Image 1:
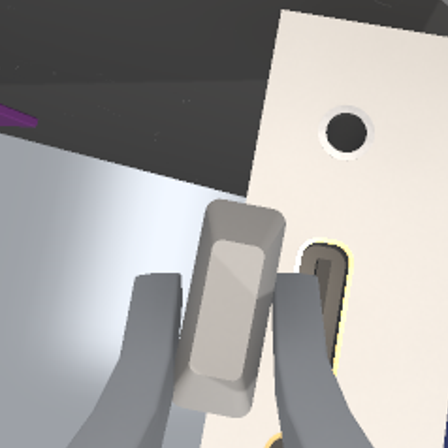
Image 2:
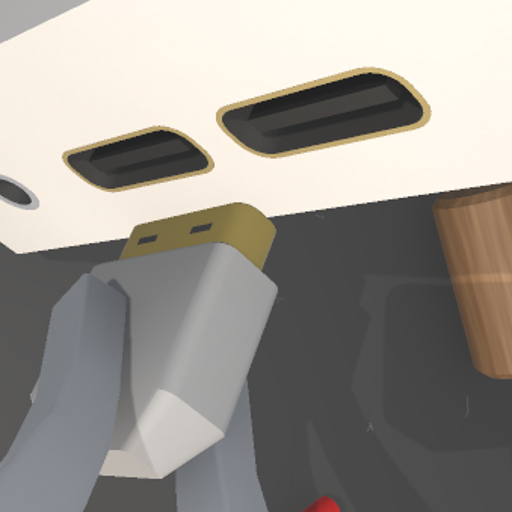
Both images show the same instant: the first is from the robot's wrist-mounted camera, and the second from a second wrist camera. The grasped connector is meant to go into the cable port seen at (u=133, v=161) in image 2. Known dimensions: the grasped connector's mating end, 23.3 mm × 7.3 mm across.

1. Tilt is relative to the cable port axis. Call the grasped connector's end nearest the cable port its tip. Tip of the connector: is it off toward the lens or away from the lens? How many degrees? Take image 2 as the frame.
Away from the lens, 4.3°
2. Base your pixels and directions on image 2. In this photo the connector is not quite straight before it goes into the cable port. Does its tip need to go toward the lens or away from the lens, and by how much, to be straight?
Toward the lens, 4.3°
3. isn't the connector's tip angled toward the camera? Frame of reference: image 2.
no
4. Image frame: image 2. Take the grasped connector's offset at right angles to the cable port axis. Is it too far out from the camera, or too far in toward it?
Too far out from the camera, 7.5 mm.
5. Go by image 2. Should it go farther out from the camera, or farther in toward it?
Farther in toward the camera, 7.5 mm.
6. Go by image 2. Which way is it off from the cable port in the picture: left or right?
Right
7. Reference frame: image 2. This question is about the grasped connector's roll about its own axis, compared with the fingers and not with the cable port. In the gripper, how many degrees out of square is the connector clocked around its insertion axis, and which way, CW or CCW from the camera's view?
11.0° CW
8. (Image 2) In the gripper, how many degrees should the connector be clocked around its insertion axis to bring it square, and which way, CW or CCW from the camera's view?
11.0° CCW
